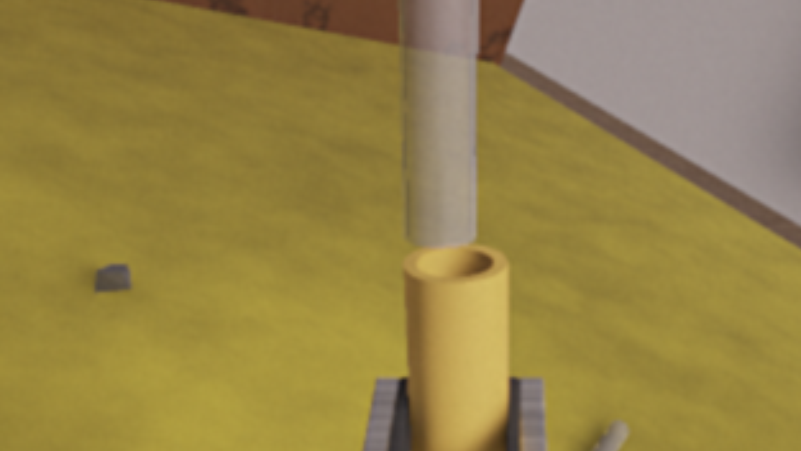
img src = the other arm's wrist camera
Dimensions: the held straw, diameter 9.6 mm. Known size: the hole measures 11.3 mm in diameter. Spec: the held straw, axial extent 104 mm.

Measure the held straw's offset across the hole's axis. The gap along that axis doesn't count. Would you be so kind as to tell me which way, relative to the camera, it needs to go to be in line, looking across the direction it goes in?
Away from the camera
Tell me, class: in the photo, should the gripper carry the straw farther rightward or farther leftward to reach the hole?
It should carry it farther rightward.
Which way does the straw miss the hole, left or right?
left
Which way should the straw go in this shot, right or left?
It should go right.
